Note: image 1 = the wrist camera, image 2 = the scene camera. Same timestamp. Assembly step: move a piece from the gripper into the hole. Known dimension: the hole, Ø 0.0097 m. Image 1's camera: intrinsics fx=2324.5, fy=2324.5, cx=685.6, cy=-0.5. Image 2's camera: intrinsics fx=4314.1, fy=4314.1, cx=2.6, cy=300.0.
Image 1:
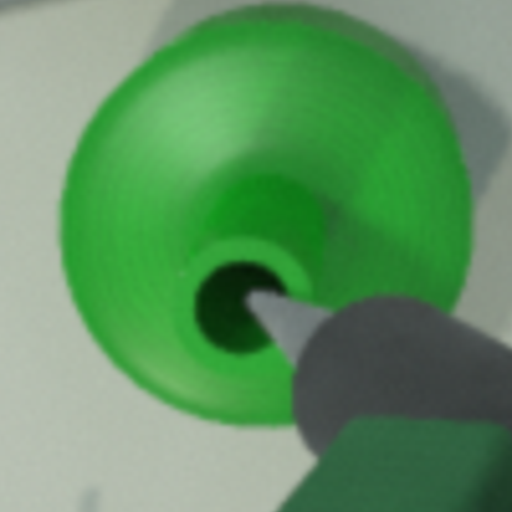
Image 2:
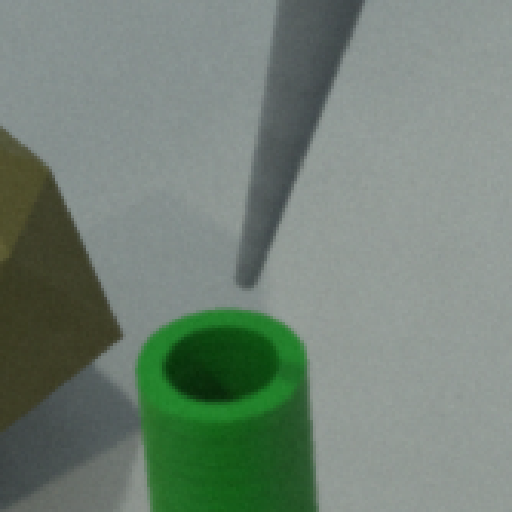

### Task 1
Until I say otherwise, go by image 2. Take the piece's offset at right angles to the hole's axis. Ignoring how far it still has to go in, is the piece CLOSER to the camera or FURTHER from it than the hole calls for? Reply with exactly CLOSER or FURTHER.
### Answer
FURTHER

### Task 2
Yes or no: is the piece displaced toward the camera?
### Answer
No

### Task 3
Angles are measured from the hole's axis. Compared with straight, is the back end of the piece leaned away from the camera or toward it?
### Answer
Toward the camera

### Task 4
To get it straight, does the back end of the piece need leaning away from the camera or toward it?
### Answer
Away from the camera

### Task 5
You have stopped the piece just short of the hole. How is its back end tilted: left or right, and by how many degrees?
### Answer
Right, 15°

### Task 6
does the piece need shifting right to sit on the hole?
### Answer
no

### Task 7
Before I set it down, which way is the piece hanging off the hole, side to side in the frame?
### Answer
Right

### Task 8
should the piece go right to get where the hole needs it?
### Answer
no
